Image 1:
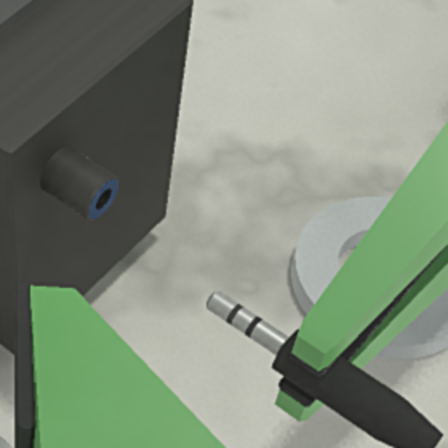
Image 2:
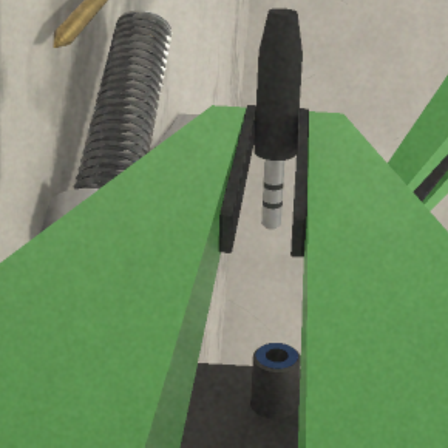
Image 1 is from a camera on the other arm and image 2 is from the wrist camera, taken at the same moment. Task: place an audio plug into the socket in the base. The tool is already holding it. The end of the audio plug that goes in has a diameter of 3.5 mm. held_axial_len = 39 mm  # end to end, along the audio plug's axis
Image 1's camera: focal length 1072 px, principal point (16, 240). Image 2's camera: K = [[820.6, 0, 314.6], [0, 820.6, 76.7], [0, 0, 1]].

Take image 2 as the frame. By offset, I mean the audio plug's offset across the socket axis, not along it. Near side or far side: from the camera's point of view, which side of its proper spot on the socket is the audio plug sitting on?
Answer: Far side
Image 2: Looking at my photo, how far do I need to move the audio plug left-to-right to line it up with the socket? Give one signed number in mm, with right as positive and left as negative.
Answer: +2 mm
